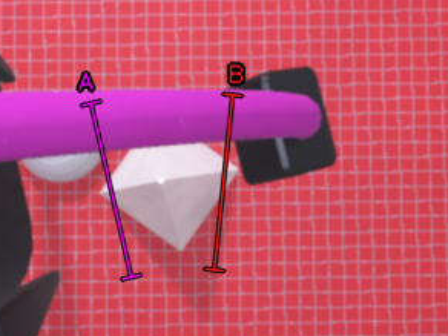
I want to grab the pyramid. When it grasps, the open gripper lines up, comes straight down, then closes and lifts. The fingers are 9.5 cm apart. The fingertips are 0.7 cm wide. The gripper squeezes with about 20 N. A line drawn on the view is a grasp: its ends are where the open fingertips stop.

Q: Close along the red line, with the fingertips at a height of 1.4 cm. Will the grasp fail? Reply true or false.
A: true
